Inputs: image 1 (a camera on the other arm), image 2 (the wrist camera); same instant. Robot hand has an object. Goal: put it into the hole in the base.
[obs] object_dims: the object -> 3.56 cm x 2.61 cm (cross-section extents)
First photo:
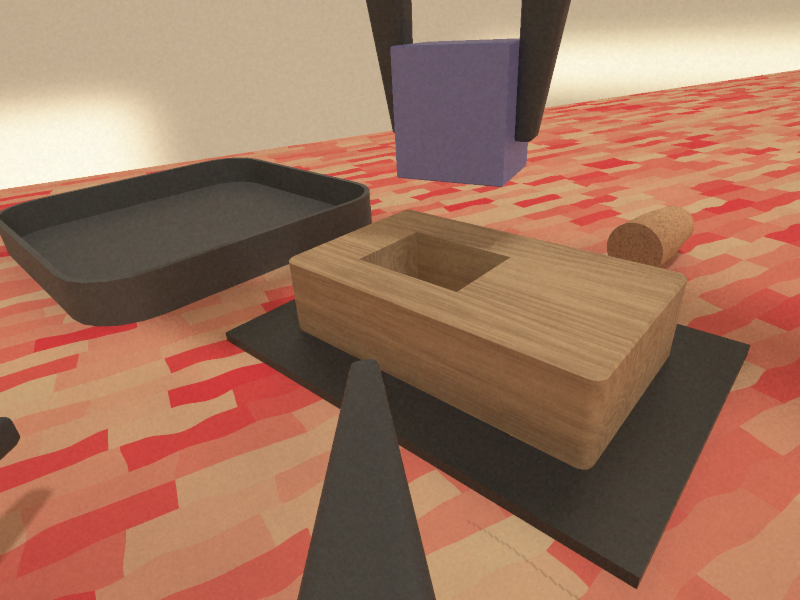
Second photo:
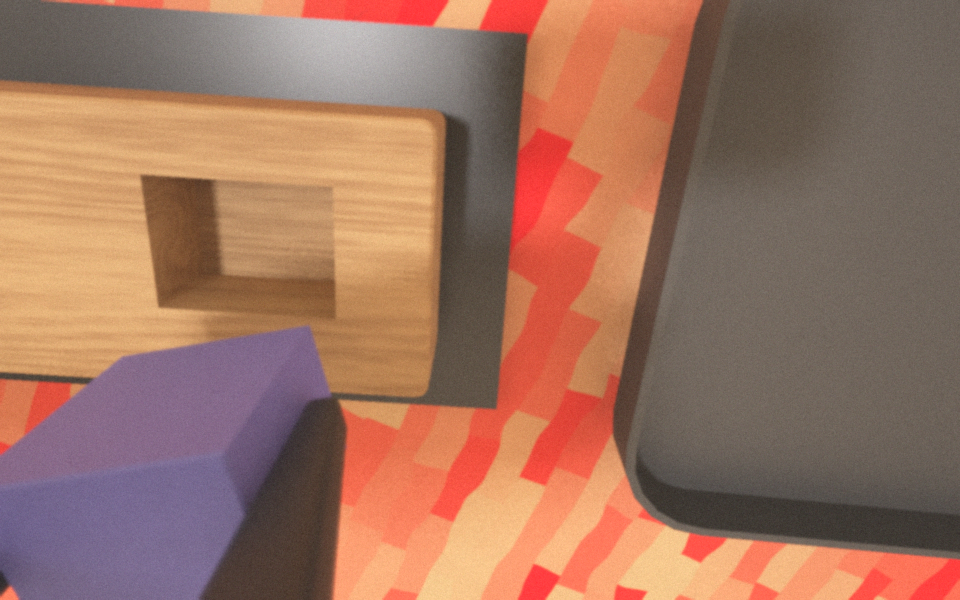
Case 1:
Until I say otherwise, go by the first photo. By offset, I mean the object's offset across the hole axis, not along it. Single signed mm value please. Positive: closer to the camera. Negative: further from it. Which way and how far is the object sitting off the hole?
-21.8
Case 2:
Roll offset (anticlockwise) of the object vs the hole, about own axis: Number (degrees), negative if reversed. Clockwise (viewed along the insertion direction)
14
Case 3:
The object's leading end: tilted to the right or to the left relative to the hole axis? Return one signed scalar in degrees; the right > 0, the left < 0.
0
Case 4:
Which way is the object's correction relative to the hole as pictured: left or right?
Left
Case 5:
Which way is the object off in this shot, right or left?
It's off to the right.
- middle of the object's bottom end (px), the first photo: (462, 172)
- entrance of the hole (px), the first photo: (433, 258)
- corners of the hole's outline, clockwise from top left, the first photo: (358, 259), (416, 232), (510, 257), (456, 292)
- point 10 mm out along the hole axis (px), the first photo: (433, 228)
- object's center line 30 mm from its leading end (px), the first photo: (463, 74)
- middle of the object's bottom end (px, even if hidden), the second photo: (238, 401)
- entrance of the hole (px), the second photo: (242, 249)
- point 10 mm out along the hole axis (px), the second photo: (222, 264)
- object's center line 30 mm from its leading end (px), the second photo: (160, 509)
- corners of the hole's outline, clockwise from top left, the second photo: (139, 174), (332, 186), (336, 319), (158, 308)
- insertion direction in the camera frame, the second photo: [0.01, -0.36, 0.93]
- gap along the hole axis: 21.3 mm
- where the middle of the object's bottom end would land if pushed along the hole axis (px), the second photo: (274, 351)
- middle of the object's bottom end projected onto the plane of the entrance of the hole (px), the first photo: (462, 232)
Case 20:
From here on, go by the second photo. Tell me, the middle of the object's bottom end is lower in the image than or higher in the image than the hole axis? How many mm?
lower, 23.5 mm
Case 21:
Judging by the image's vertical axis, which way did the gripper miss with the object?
Down
